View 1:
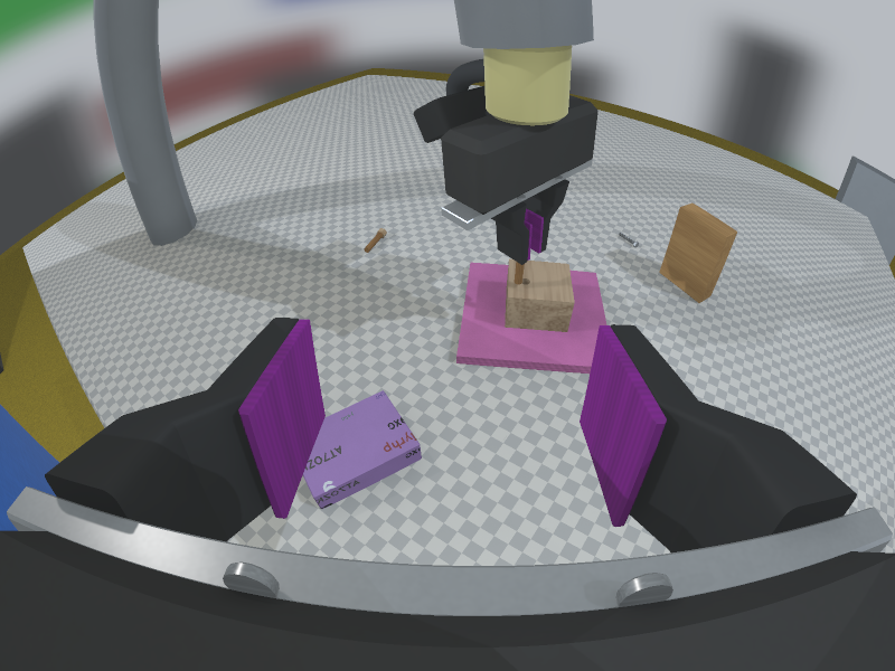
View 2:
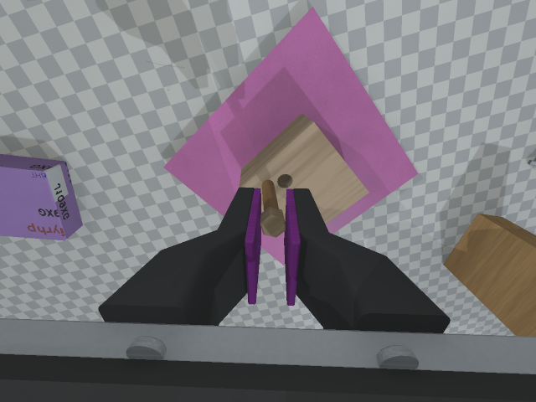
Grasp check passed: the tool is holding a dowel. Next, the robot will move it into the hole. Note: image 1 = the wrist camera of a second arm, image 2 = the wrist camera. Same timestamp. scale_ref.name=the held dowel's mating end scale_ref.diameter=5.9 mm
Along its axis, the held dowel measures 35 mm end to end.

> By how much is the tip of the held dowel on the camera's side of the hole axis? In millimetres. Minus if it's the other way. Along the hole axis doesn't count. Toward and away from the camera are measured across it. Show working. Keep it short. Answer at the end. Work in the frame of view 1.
View 1: tip at [518, 281], hole at [525, 281]
View 2: tip at [267, 185], hole at [284, 181]
Let g be the gap along the axis, d the offset away from view 1's camera, and s the offset to the right in view 1
s ≈ -5.1 mm
In view 1 it looks -1.0 mm out along the axis: 0.79 g + 0.61 d + 0.01 s = -1.0
In view 2 it looks -8.2 mm across the axis (right is positive): 0.94 d + 0.35 s = -8.2
Solving: g = 4.1 mm, d = -6.8 mm
Answer: +6.8

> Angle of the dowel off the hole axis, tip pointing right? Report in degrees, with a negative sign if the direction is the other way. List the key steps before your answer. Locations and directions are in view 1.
Tip at [518, 281]
10 mm back along its center line: [519, 270]
If it were straight, that would be at [519, 270]
The difference has a component of 0.0 px right
At about 1.43 px/mm, that's 0.0 / 1.43 = 0.0 mm
Its rear end leans asin(0.0 / 10) = 0° that way
Answer: 0

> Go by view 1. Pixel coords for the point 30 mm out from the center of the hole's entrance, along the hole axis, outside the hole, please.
[529, 247]

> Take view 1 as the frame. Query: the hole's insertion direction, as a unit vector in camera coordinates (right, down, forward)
[0.02, 0.69, 0.72]

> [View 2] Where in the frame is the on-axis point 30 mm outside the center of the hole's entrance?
[294, 212]

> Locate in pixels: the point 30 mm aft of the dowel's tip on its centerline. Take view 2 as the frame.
[272, 219]

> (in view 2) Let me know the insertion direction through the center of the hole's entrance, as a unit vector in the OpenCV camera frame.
[-0.06, -0.47, 0.88]

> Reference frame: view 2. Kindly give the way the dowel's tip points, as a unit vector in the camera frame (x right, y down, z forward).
[-0.06, -0.47, 0.88]

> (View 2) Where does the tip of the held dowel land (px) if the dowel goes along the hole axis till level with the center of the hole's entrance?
[267, 182]

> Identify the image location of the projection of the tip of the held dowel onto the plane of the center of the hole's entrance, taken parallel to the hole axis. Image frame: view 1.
[517, 286]

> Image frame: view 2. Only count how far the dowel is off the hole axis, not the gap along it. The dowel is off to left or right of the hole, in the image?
Left

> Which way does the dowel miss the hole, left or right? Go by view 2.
left
